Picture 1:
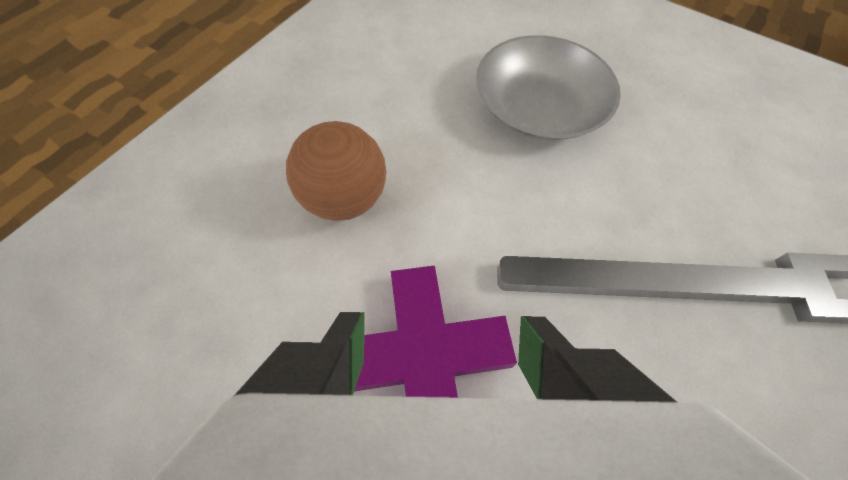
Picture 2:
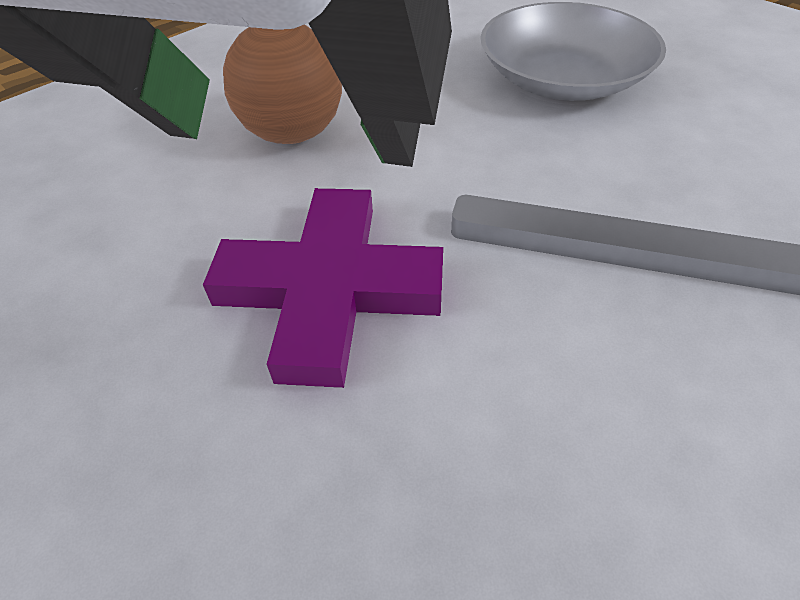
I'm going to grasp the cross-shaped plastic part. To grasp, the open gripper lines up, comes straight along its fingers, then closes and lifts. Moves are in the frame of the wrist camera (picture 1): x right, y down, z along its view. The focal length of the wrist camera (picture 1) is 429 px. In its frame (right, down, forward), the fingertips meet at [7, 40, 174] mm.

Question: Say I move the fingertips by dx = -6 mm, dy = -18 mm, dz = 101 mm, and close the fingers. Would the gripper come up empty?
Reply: No.

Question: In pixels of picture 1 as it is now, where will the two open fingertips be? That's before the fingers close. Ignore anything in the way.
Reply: [376, 273] and [474, 275]
